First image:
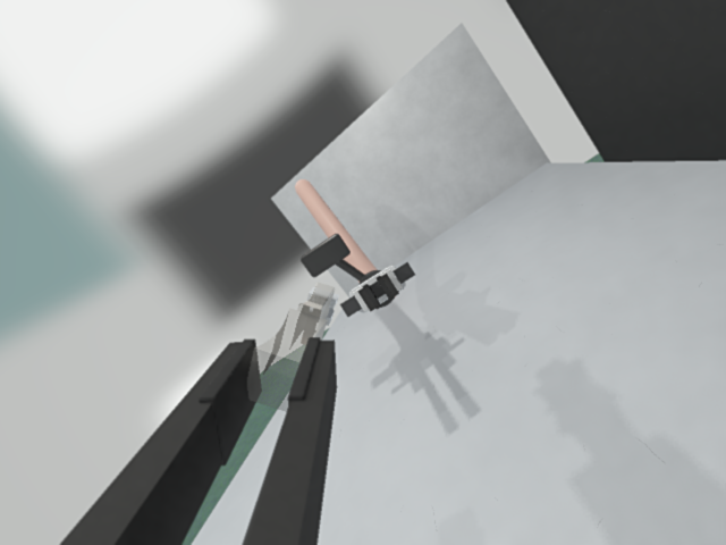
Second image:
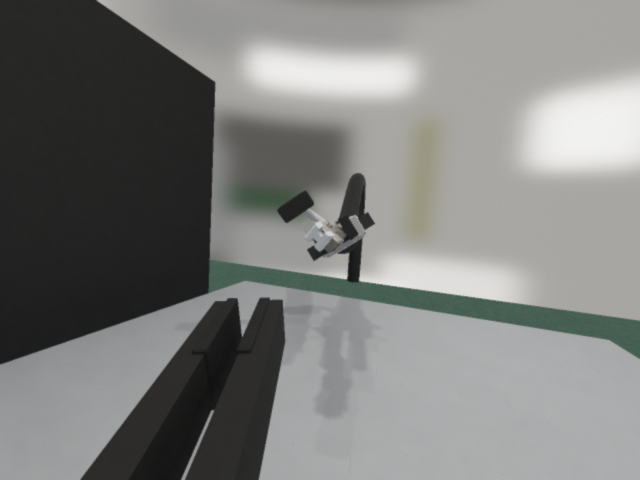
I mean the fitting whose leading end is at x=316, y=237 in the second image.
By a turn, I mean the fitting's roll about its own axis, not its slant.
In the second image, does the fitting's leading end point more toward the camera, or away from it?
Toward
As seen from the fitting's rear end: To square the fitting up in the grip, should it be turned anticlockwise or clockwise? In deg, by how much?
18° anticlockwise
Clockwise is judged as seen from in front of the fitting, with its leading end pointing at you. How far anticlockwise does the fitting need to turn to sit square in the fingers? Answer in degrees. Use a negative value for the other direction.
-18
